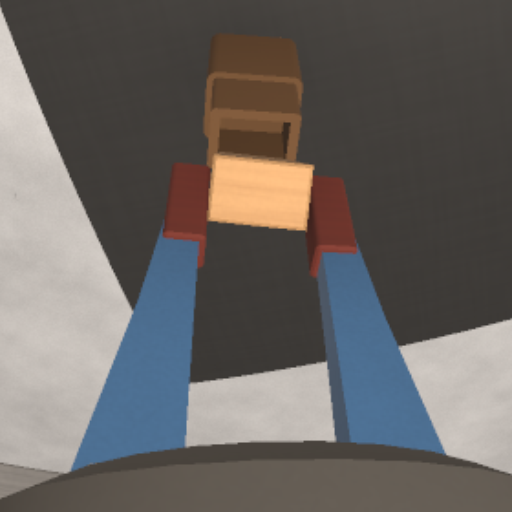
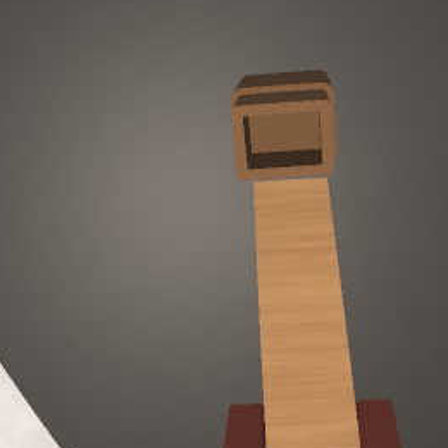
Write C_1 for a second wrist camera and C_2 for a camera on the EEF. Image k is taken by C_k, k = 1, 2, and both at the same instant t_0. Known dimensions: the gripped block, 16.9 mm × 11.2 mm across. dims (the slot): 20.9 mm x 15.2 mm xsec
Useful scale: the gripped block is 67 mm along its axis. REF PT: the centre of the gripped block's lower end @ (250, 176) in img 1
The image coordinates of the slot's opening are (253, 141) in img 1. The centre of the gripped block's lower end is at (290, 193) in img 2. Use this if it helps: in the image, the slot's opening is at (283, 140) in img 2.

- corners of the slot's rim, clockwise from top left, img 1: (220, 117), (290, 122), (285, 164), (217, 160)
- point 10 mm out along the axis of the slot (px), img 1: (253, 160)
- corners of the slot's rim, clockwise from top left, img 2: (242, 116), (319, 111), (322, 164), (247, 169)
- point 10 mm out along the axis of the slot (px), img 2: (282, 149)
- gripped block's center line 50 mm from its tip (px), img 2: (307, 388)
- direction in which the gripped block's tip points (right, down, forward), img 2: [-0.08, -0.85, 0.52]
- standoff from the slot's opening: 28 mm
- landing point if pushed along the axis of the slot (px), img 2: (291, 163)
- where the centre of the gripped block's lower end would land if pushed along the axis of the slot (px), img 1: (249, 122)
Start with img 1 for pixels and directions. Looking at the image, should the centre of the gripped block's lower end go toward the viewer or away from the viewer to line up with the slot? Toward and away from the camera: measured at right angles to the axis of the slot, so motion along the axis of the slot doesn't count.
away
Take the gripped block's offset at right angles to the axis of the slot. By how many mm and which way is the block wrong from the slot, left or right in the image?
1 mm left
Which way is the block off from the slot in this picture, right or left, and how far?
Left, 1 mm
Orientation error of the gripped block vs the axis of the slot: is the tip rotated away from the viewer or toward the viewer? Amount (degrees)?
away, 32°
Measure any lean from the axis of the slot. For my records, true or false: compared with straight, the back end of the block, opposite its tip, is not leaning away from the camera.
True
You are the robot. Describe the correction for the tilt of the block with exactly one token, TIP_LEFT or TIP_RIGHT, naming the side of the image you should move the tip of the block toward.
TIP_RIGHT
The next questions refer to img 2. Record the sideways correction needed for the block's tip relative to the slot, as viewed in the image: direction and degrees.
Right, 4°
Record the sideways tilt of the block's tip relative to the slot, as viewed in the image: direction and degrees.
Left, 4°
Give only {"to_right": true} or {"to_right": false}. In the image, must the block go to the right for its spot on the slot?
{"to_right": false}
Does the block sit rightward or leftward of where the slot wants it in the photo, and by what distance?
Rightward, 2 mm
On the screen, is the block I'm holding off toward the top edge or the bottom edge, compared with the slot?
bottom
